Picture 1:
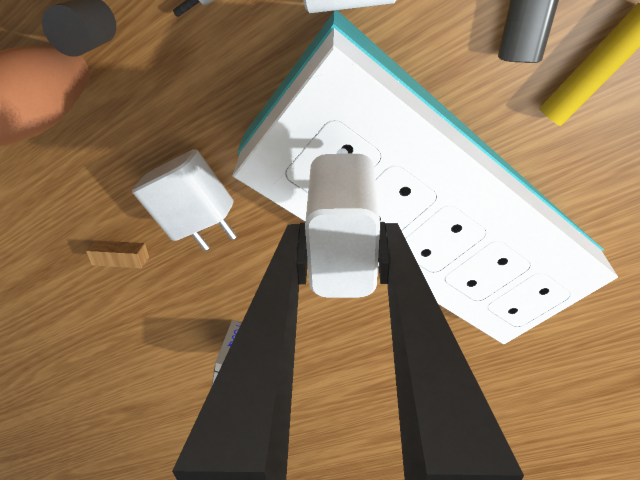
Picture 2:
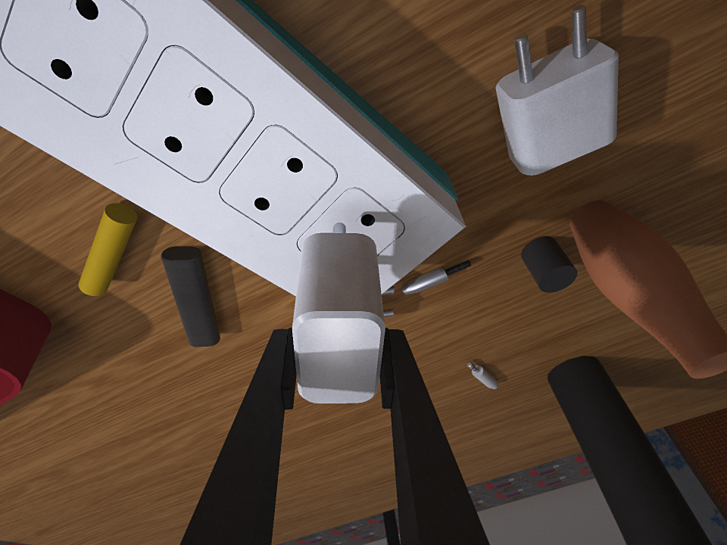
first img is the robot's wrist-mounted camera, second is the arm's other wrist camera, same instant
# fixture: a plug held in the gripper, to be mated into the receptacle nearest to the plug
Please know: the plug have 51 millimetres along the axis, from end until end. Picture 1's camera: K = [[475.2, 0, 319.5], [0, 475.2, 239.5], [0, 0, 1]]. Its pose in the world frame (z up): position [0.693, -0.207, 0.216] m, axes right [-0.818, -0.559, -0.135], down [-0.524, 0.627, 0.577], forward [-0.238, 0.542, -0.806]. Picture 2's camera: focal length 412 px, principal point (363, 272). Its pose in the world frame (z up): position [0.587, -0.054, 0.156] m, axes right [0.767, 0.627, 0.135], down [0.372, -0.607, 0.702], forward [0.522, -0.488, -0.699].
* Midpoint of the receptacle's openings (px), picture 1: (332, 165)
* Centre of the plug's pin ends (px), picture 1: (342, 173)
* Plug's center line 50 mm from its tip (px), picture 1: (342, 257)
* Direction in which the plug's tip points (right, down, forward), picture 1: [0.03, -0.64, 0.76]
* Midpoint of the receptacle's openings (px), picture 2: (350, 236)
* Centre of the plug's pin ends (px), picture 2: (339, 249)
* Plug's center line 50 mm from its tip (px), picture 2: (338, 363)
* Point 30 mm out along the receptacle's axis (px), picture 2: (352, 292)
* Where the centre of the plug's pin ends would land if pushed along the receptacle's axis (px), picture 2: (339, 237)
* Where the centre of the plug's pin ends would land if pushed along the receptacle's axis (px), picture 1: (342, 164)
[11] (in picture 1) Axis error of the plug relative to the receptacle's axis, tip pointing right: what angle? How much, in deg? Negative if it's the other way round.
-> 0
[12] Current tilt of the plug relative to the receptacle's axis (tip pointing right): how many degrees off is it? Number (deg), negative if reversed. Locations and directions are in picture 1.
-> 0
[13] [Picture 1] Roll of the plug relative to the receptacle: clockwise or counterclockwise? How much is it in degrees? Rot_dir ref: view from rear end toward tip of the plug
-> Counterclockwise, 40°
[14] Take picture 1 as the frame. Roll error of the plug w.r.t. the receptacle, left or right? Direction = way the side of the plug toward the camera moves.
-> Left
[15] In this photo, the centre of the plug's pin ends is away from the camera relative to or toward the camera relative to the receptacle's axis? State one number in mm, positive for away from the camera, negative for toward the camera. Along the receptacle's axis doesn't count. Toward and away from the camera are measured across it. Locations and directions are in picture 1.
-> -0.7
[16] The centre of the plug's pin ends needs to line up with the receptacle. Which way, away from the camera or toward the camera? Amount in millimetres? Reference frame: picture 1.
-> Away, 0.7 mm
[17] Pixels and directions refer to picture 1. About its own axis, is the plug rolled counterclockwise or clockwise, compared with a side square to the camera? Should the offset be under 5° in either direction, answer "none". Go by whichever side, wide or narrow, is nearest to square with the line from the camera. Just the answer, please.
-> none
